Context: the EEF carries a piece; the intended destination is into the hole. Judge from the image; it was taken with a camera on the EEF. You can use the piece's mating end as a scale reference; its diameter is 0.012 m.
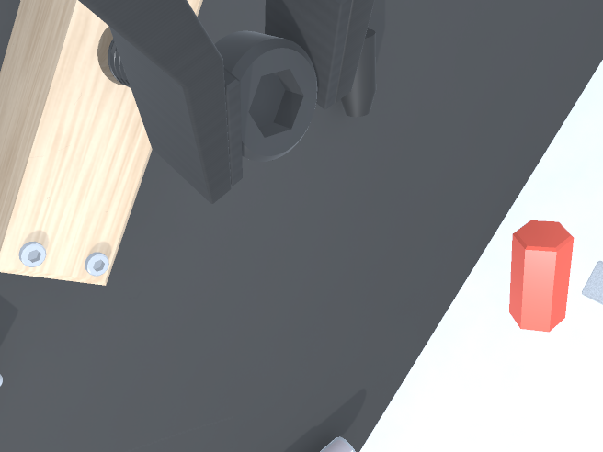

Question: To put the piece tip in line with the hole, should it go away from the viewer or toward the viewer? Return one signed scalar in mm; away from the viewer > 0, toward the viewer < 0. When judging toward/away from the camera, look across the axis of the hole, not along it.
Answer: 0.0
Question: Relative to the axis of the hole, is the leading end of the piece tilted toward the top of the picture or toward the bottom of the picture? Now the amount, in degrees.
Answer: Down, 1°
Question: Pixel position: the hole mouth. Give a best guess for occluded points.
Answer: (127, 52)
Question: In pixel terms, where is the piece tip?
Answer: (133, 56)
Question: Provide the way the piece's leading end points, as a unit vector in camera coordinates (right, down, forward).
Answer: [-0.62, -0.38, 0.69]
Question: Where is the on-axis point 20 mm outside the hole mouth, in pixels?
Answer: (181, 71)
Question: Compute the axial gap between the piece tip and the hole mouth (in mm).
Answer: 2.8 mm
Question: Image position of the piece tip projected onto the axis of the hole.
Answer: (134, 55)
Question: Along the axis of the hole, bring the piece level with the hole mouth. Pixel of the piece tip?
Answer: (127, 54)
